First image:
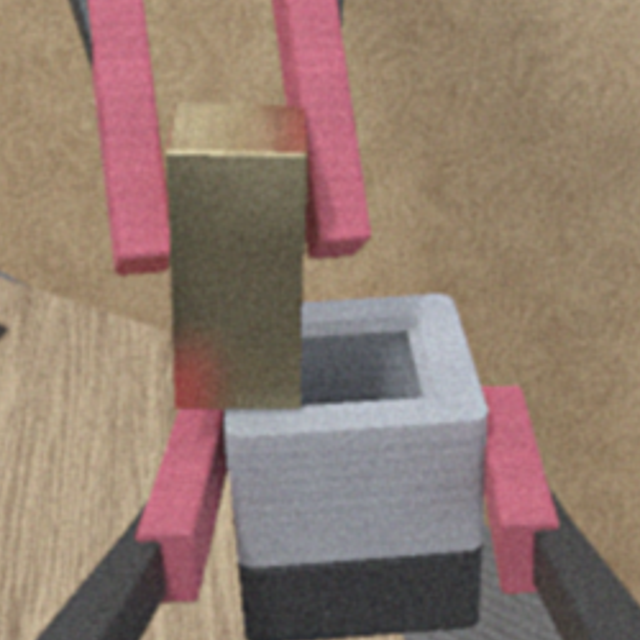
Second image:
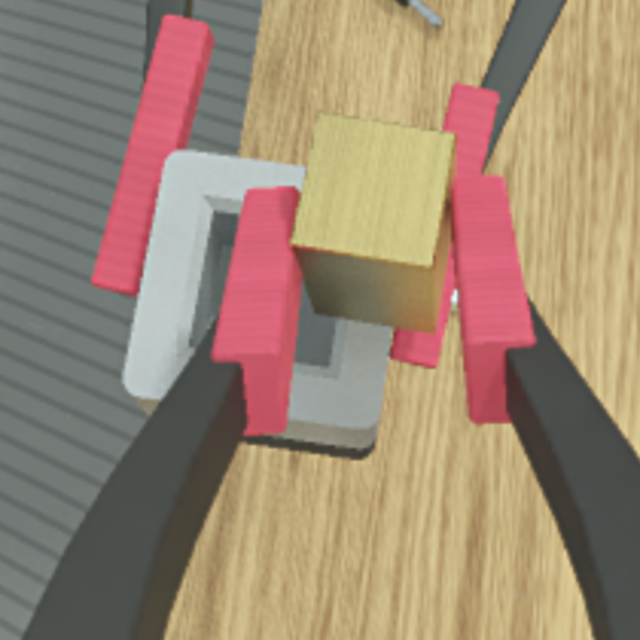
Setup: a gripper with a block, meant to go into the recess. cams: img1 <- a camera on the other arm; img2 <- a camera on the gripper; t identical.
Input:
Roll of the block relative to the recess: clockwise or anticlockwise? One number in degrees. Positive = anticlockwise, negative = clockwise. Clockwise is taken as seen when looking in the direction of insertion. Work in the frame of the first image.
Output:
-2.3
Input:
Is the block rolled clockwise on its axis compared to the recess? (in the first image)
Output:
yes
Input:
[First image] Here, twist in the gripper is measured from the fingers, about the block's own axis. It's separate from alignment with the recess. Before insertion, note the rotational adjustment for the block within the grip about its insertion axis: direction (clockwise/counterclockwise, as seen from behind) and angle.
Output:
Counterclockwise, 12.6°
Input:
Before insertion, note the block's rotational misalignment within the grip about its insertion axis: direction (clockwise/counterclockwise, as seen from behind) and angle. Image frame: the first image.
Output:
Clockwise, 12.6°
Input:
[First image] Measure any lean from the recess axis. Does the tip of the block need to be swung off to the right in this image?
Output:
Yes.
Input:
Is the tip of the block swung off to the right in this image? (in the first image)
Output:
No.
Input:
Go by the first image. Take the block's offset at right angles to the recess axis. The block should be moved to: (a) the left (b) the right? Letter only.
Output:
b
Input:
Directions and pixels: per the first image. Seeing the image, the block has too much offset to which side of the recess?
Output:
The left
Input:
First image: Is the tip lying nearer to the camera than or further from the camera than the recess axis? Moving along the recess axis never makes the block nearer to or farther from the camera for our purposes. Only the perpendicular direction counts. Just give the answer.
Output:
nearer
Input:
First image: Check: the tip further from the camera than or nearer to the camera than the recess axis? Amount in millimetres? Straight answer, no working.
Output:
nearer, 5.4 mm
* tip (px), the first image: x=239, y=377
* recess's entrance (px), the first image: x=347, y=359
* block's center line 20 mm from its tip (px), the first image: x=238, y=257
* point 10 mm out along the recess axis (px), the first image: x=346, y=302
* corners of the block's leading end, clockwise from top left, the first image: x=182, y=346, x=298, y=347, x=300, y=411, x=174, y=410
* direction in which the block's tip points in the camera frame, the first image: [-0.05, 0.86, 0.50]
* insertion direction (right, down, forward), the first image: [0.01, 0.86, 0.51]
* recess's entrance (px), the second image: x=269, y=285
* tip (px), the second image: x=385, y=265
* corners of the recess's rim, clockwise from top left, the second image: x=212, y=207, x=350, y=227, x=329, y=365, x=186, y=345
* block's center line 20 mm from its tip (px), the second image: x=380, y=230
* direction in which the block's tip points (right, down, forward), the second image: [0.05, 0.35, 0.94]
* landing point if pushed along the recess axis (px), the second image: x=385, y=267
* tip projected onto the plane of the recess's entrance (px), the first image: x=239, y=384
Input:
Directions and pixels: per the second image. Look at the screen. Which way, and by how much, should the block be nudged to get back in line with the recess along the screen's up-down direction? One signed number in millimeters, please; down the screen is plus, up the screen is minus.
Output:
+2.7 mm
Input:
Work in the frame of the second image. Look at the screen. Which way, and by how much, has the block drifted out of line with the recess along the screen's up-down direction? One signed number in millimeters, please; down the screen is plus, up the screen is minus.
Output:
-2.7 mm
